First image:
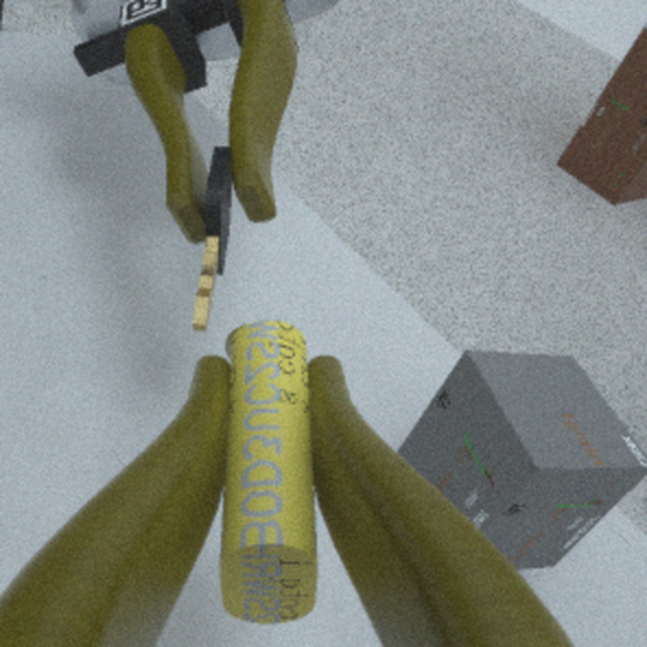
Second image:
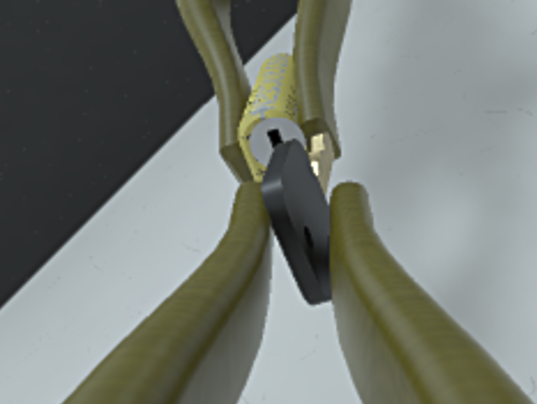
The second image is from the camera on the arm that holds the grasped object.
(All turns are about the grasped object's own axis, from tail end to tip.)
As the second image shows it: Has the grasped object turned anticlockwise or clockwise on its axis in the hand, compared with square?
anticlockwise

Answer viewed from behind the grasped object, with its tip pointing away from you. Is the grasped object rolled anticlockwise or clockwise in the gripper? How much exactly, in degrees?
anticlockwise, 22°

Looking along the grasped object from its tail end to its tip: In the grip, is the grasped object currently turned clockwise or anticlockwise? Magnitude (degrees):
anticlockwise, 22°

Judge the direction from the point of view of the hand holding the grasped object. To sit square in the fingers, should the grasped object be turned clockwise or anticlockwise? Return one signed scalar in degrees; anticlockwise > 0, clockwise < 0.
-22
